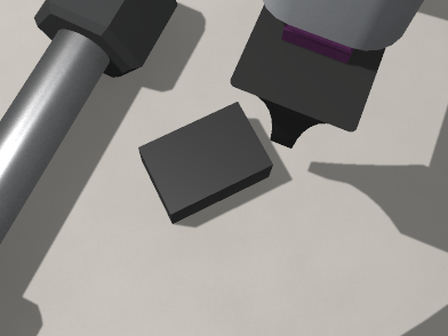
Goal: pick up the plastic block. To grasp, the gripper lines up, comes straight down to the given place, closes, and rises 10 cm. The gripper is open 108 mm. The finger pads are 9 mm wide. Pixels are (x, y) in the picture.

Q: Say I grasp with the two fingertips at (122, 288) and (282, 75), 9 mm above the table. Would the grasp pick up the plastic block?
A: Yes.
